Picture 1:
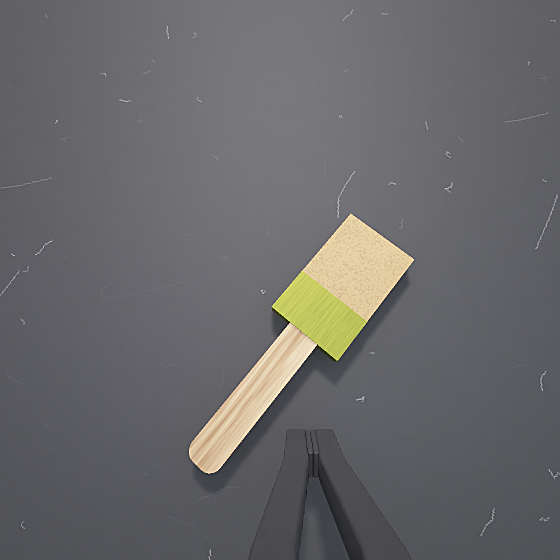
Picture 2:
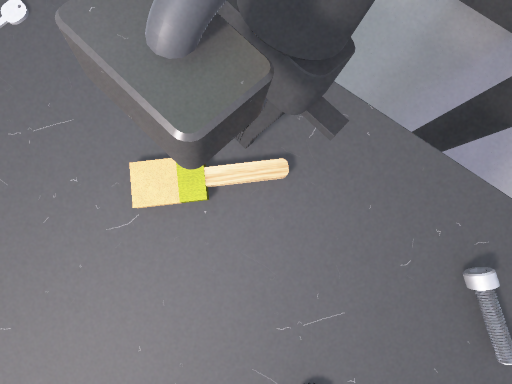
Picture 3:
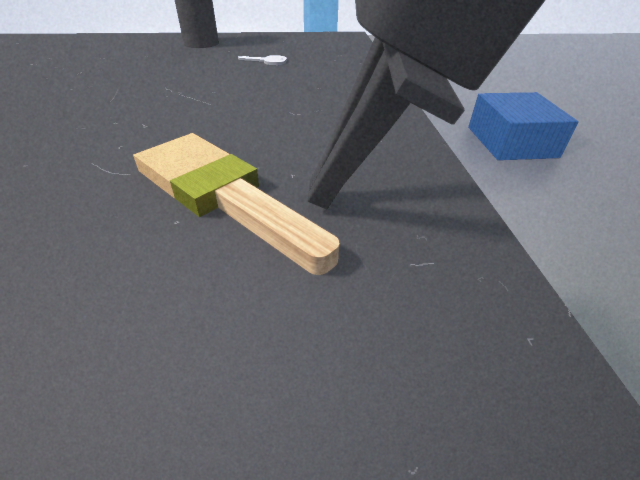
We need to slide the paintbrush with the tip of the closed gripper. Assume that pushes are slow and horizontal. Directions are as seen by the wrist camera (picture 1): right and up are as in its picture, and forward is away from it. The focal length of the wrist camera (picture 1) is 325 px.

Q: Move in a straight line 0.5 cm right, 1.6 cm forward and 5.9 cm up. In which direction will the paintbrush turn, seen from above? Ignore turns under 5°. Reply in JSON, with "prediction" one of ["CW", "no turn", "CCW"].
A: {"prediction": "no turn"}

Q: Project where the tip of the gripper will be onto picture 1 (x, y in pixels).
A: (317, 318)

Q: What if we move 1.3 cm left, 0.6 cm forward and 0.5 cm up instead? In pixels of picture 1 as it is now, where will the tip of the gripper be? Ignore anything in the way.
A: (283, 425)
